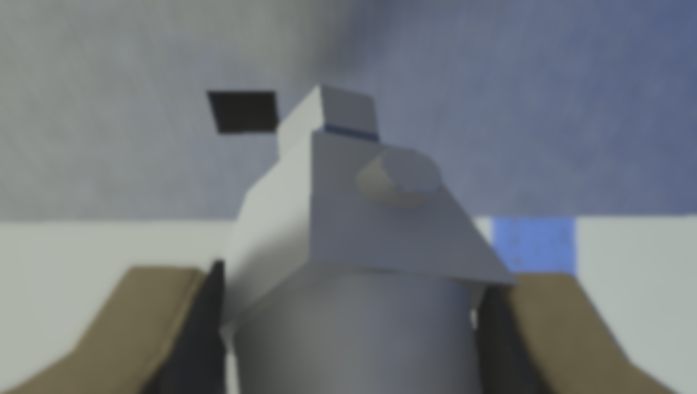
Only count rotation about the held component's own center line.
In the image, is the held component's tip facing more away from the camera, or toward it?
Away
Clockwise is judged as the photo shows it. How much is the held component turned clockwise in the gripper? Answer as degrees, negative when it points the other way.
31
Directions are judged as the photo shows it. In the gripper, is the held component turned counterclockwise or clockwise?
Clockwise
